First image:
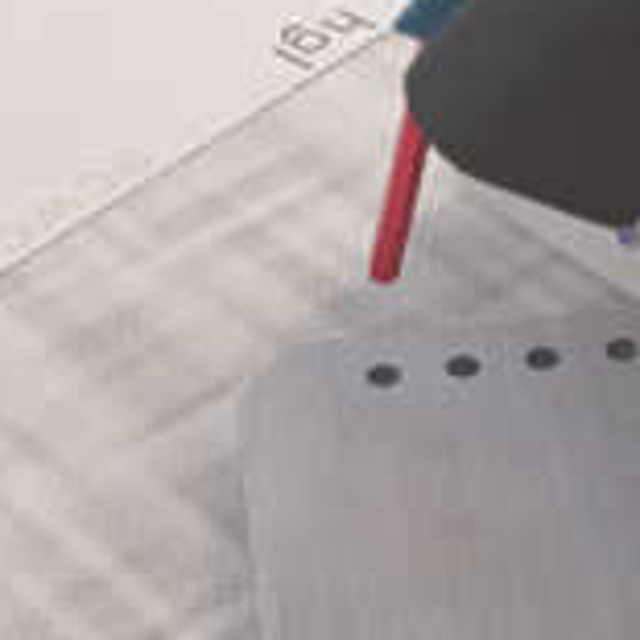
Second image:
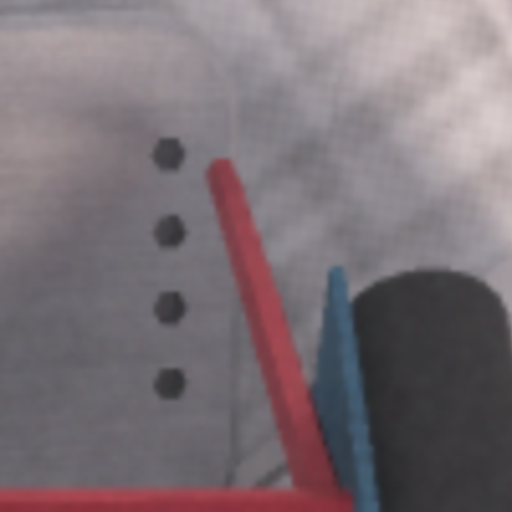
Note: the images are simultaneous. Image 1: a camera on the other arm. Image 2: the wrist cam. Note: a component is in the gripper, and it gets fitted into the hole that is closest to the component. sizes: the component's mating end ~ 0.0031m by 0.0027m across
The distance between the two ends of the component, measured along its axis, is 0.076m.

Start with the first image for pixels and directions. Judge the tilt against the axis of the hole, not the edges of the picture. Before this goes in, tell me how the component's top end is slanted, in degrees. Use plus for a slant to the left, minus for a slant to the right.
-10°
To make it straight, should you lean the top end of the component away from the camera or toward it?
away
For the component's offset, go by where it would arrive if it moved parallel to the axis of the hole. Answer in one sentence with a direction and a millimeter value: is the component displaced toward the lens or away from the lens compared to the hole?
It is displaced 1.8 mm away from the lens.
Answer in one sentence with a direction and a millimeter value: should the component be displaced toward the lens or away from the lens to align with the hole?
It should be displaced 1.8 mm toward the lens.
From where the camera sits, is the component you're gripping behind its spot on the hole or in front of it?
Behind
